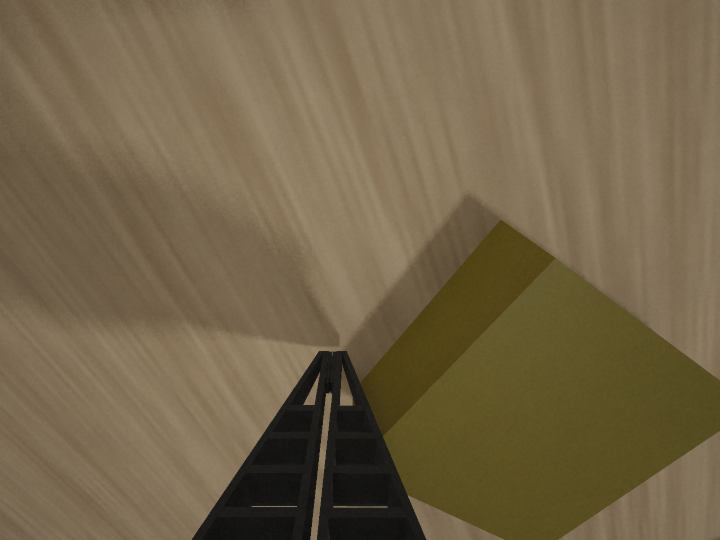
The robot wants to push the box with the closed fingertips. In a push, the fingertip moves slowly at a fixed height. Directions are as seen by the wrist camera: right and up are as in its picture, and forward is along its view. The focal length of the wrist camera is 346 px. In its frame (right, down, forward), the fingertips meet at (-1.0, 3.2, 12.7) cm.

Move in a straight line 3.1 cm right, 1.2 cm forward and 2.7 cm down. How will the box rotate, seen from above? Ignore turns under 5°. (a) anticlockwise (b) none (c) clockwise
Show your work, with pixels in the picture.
The push goes from (333, 356) to (413, 416).
In the picture, it goes mostly right.
The center of mass is at (519, 397). Projected to the push's height, it's at (508, 379).
The push's line passes below the center of mass.
Pushing right, below the center of mass, turns it counterclockwise.
Answer: a
